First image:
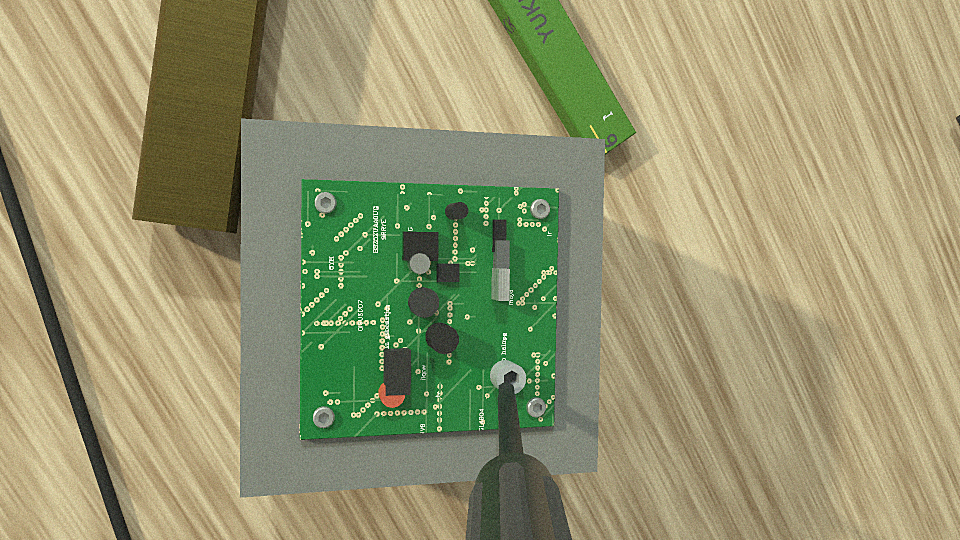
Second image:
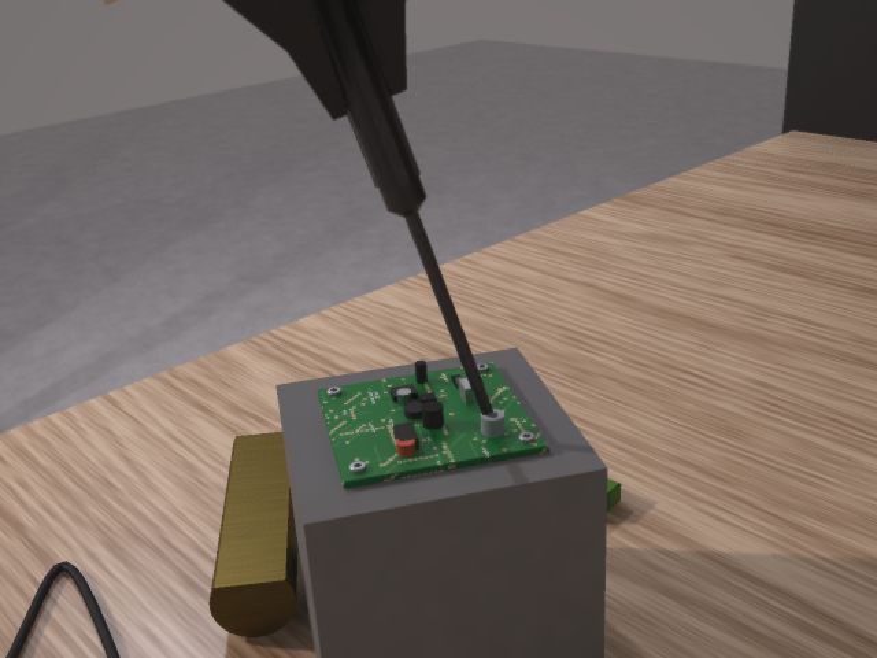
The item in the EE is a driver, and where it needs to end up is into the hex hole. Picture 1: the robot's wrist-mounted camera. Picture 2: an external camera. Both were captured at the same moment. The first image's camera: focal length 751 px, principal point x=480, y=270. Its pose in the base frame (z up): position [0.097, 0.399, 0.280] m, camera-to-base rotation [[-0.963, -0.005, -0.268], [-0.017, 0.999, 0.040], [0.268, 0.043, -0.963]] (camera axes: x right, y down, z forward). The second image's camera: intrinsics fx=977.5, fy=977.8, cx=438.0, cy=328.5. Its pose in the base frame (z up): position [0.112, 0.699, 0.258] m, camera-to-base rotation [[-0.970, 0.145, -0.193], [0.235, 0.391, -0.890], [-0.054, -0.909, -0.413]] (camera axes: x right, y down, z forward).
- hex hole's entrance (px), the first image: x=511, y=379
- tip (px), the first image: x=506, y=389
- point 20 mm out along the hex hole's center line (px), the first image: x=539, y=395
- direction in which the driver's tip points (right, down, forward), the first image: [0.02, -0.04, 1.00]
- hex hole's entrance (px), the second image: x=492, y=414
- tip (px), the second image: x=487, y=412
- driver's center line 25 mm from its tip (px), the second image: x=462, y=347
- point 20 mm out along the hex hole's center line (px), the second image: x=490, y=358
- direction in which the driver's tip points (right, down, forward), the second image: [0.33, 0.83, 0.45]
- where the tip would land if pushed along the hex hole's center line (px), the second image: x=487, y=418
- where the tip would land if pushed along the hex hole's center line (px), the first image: x=503, y=387
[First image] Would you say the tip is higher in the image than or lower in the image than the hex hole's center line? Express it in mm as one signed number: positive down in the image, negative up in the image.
2
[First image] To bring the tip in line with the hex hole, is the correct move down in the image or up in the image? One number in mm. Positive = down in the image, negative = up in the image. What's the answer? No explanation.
-2
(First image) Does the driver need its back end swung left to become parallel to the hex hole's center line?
no
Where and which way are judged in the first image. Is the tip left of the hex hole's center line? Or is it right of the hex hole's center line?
left
